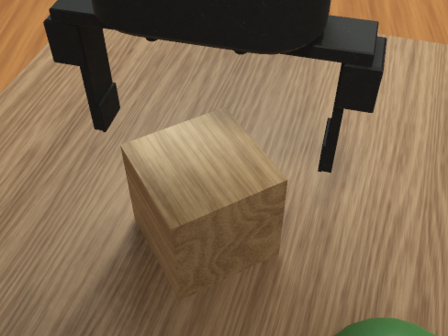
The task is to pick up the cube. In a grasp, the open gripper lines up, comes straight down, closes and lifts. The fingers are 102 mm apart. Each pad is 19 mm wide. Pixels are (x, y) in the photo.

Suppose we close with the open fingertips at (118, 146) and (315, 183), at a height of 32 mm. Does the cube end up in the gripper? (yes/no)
no
